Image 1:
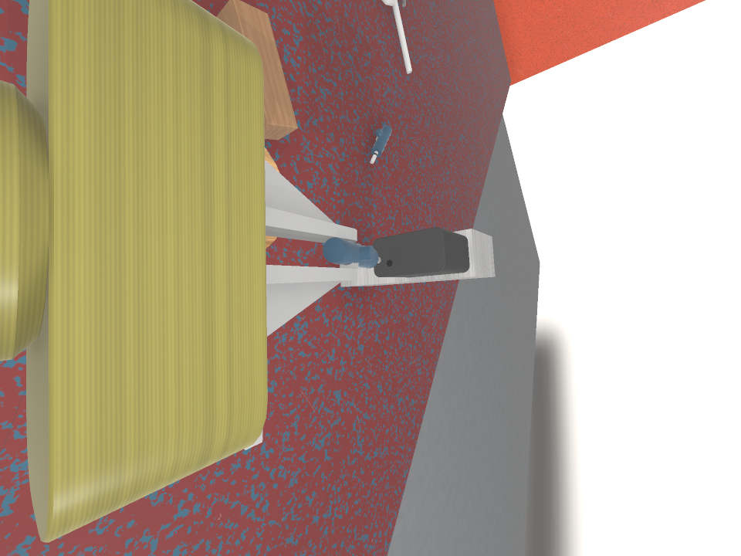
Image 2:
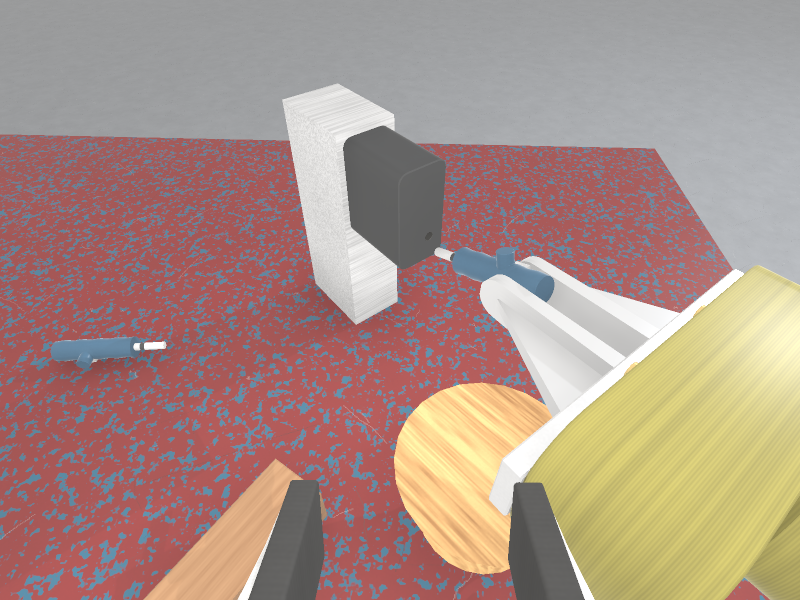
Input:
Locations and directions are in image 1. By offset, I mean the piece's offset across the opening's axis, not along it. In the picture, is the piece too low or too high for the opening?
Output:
It's too high in the picture.
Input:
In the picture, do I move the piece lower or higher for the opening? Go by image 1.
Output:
Move it lower in the picture.
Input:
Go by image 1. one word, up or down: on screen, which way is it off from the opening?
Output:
up
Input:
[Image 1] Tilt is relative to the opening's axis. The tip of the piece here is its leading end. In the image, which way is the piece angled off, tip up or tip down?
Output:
Tip down
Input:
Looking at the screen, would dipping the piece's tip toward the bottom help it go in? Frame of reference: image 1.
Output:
No
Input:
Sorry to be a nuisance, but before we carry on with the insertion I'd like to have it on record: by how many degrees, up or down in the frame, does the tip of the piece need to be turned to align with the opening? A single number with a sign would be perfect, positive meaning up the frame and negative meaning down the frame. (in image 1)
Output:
+3°
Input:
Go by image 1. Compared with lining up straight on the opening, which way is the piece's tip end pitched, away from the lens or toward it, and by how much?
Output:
Away from the lens, 17°
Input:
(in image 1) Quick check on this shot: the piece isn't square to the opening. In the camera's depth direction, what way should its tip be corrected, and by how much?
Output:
Toward the camera, 17°
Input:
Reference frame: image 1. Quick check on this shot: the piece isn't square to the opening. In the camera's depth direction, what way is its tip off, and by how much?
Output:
Away from the camera, 17°
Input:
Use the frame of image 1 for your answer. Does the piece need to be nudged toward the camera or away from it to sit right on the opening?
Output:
Toward it
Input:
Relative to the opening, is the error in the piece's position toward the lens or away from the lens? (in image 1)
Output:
Away from the lens
